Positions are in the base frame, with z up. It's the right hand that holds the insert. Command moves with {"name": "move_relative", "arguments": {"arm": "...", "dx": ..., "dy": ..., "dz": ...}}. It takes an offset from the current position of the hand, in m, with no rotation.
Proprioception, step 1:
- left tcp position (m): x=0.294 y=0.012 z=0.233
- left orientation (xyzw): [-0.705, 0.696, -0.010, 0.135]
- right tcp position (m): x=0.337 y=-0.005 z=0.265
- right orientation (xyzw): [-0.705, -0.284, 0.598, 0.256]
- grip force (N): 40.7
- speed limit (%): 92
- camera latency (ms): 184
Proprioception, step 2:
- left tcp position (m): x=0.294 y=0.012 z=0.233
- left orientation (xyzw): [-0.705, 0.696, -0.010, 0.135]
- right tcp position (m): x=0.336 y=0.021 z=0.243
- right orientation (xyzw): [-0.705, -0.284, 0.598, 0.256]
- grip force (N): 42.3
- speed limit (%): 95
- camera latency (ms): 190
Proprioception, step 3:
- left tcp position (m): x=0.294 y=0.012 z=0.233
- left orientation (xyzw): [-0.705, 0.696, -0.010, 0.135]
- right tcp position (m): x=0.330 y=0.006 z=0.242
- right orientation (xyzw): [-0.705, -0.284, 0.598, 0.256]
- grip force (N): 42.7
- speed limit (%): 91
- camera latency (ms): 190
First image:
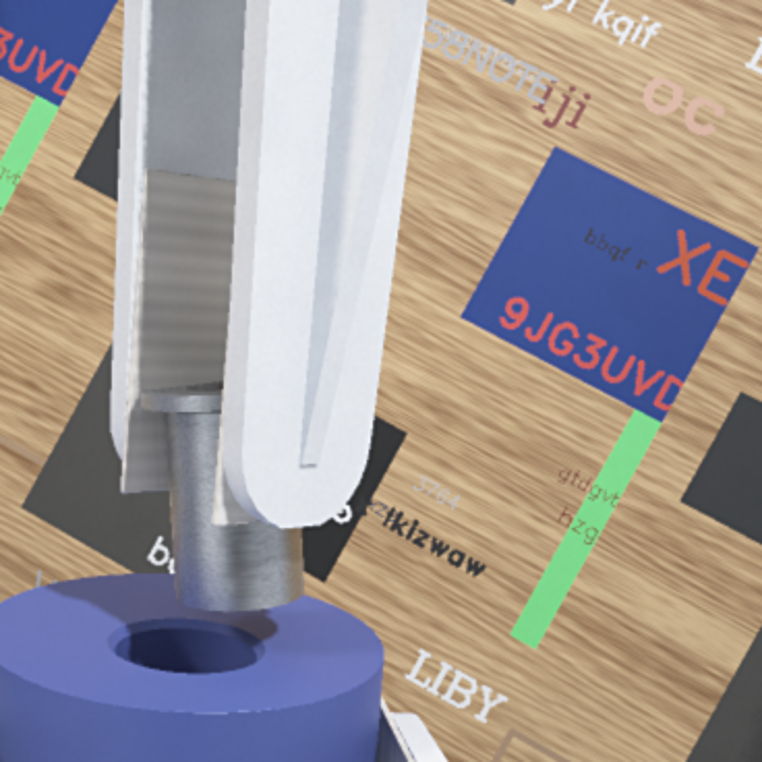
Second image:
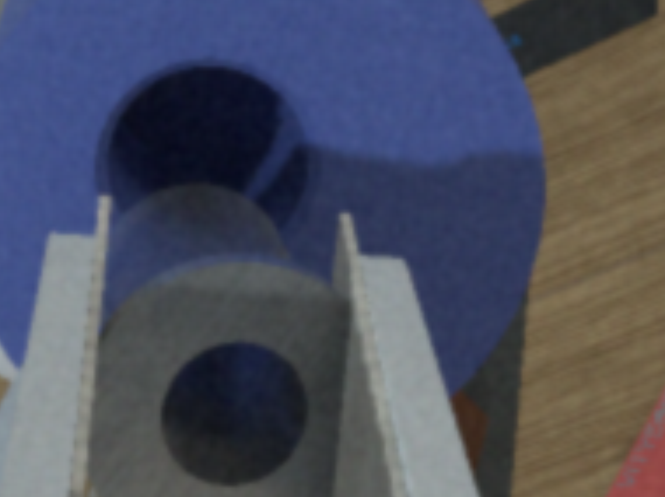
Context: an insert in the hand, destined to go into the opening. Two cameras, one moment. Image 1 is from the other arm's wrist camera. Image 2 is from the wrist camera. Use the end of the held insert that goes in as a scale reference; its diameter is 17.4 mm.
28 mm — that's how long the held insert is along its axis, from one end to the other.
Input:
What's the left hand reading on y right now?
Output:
0.012 m
